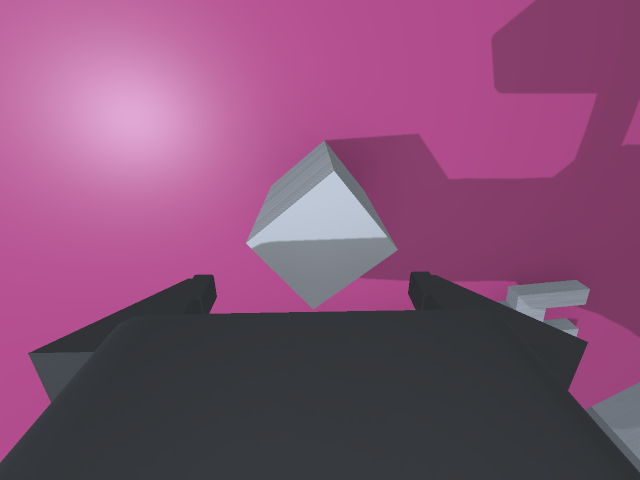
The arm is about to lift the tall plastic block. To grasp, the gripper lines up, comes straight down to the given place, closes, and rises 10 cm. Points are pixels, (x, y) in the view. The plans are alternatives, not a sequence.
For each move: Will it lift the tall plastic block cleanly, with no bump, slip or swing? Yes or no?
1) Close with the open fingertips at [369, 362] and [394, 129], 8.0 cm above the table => No
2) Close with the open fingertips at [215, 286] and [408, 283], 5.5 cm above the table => No
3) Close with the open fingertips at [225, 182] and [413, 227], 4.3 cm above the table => Yes
